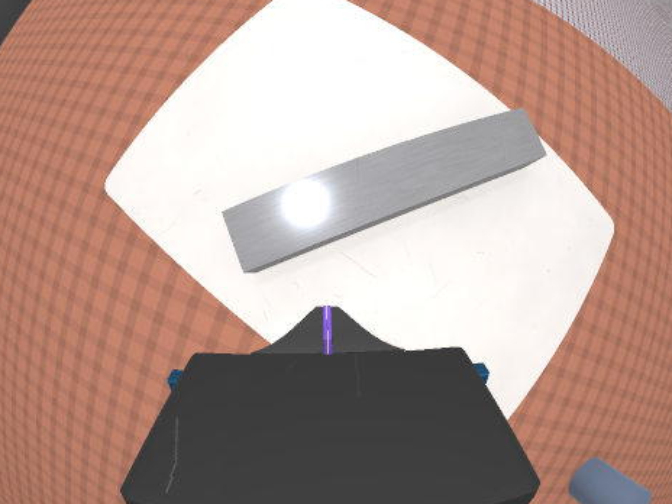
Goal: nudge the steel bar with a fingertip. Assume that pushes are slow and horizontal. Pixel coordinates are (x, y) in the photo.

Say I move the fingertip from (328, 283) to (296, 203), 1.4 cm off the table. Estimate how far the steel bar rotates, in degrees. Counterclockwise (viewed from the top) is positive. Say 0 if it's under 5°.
-16
